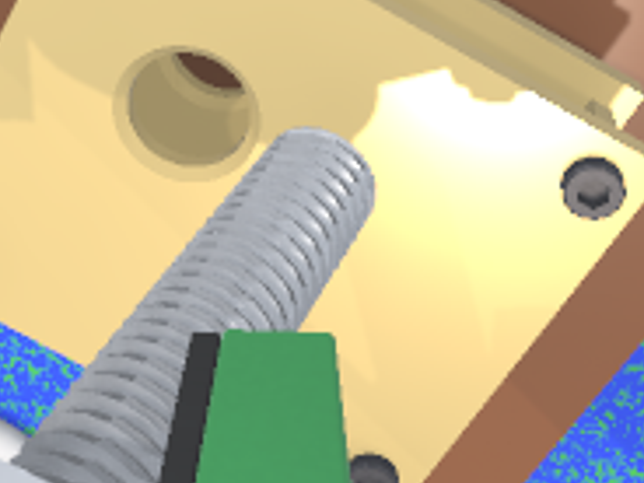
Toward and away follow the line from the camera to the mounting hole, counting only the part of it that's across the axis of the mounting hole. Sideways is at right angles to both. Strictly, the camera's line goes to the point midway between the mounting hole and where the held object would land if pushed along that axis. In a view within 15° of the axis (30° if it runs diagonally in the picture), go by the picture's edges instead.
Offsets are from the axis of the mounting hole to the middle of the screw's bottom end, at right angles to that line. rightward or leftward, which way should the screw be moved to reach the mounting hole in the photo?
leftward
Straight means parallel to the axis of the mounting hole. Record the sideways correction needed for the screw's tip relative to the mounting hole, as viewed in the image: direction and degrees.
Left, 13°
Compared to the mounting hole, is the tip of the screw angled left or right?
Right.
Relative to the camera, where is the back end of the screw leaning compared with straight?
Away from the camera
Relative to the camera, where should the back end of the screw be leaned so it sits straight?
Toward the camera
